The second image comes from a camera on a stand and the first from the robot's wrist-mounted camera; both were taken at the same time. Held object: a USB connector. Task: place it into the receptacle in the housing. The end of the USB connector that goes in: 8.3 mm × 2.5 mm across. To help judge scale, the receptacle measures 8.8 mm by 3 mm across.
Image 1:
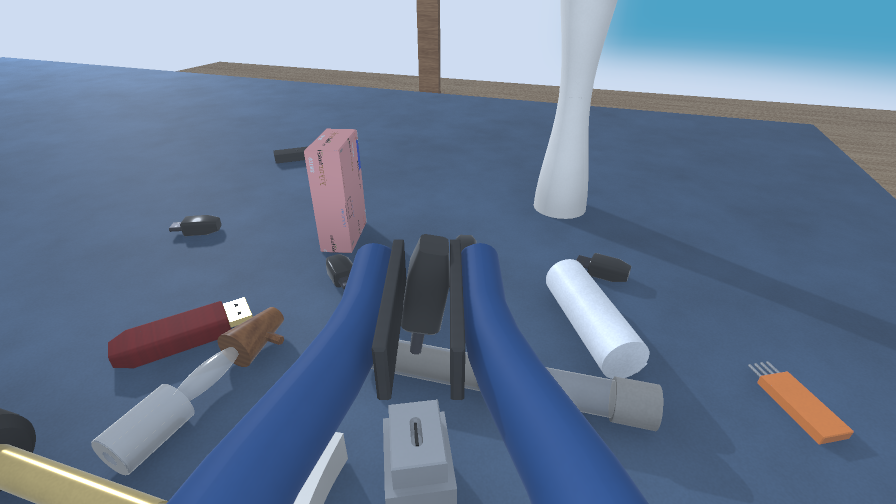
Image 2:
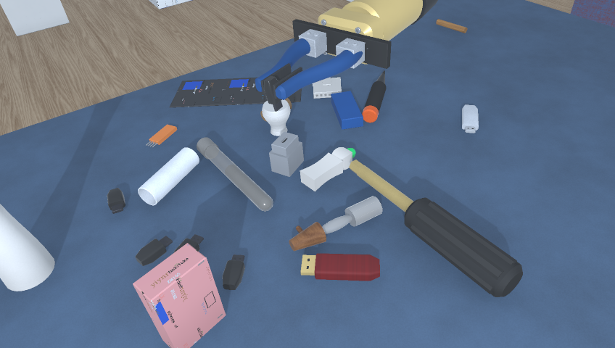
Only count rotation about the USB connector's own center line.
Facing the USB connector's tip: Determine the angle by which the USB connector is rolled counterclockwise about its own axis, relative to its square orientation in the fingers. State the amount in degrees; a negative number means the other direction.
0
